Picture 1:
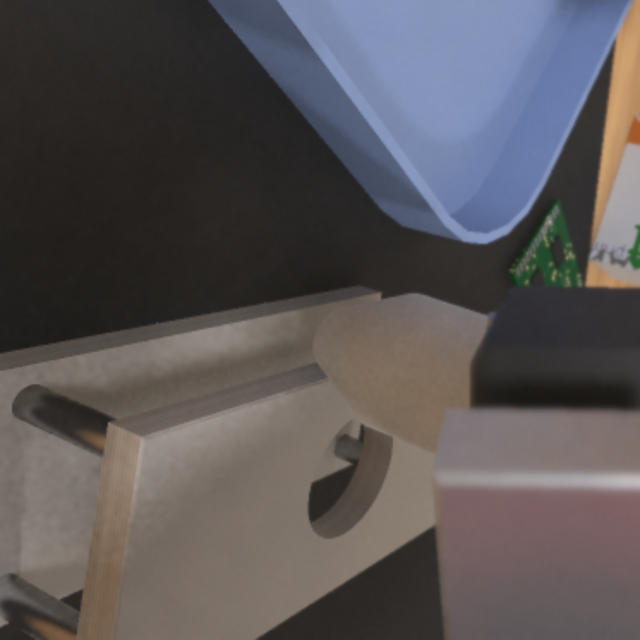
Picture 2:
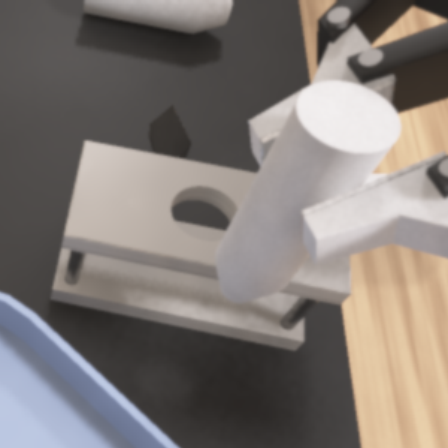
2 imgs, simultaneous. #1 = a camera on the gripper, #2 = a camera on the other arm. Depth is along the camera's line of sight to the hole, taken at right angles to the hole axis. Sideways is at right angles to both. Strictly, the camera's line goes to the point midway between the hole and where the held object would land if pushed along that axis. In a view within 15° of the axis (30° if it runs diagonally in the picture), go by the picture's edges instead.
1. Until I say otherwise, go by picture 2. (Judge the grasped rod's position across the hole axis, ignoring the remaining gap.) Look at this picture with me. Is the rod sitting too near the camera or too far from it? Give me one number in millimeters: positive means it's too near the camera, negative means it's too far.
+20.4 mm

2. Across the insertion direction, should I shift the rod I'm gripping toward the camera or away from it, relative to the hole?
I should shift it away from the camera.

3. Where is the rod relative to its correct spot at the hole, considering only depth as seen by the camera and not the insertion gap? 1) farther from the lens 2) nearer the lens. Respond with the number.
2

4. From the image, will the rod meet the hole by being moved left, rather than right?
Yes

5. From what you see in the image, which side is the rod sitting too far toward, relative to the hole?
The right

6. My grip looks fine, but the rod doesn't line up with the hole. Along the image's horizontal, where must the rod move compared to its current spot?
To the left of it.
